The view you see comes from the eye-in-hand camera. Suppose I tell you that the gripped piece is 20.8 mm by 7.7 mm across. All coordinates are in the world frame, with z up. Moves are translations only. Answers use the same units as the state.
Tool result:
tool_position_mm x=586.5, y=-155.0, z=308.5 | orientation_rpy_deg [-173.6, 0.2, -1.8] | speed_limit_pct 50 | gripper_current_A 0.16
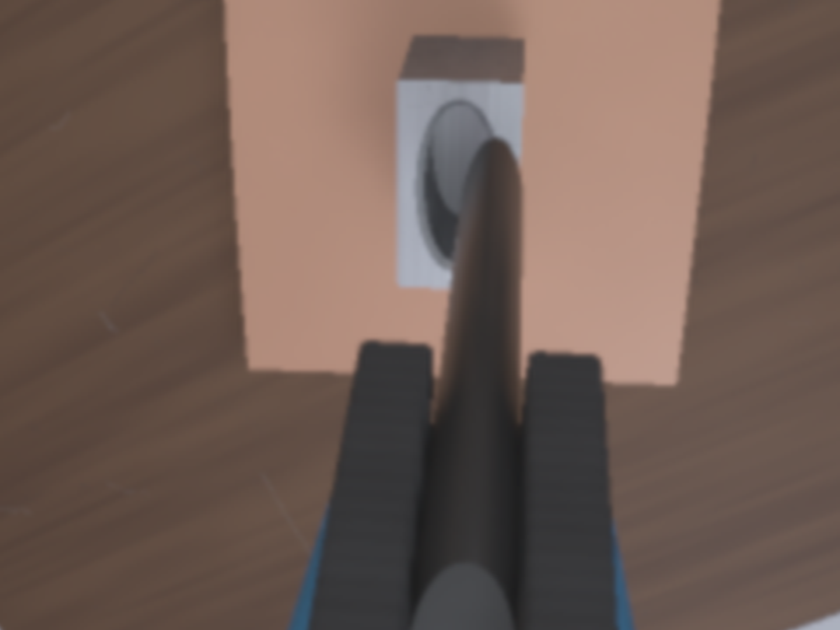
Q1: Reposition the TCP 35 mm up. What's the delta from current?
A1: x=0.0, y=0.0, z=35.0
